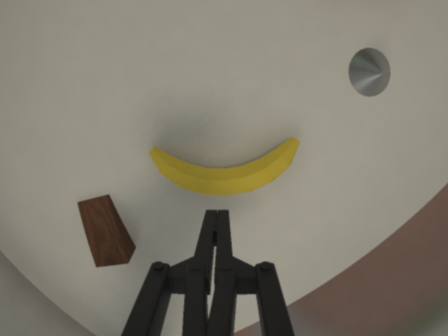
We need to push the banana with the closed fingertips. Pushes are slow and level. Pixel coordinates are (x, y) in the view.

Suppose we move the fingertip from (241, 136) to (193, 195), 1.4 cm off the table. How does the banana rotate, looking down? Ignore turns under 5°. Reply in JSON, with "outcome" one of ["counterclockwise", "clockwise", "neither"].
{"outcome": "counterclockwise"}
